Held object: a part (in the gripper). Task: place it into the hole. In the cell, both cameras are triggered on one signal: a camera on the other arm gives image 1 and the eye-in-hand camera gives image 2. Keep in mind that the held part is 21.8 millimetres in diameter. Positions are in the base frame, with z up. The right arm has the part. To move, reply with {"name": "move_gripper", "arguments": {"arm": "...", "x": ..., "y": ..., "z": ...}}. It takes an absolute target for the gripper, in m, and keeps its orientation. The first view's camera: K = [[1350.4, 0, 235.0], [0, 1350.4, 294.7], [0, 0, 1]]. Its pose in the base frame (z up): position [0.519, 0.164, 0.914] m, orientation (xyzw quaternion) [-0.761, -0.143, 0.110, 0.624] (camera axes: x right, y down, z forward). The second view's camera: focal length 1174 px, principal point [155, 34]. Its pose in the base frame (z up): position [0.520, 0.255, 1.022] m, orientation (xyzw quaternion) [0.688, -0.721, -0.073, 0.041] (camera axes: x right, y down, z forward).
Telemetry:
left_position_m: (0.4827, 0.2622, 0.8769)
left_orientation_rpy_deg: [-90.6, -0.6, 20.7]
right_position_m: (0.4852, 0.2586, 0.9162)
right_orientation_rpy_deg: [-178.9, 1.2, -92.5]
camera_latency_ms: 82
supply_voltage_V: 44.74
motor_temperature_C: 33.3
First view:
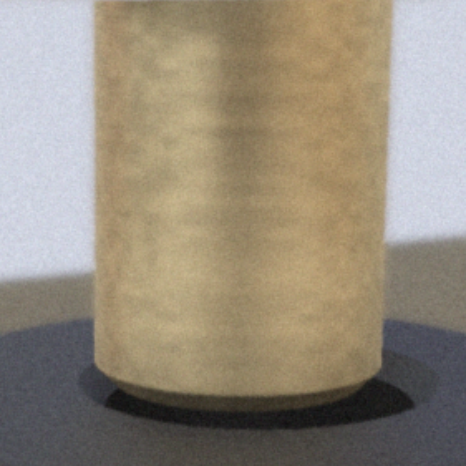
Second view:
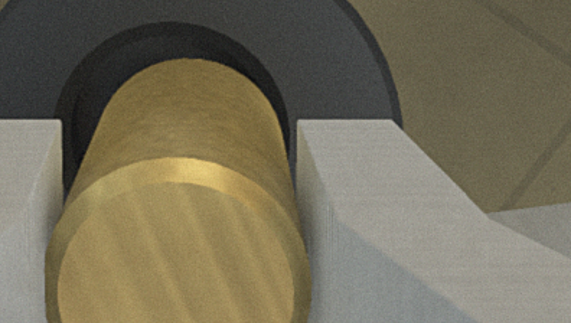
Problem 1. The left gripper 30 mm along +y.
{"name": "move_gripper", "arguments": {"arm": "left", "x": 0.4827, "y": 0.2922, "z": 0.8769}}
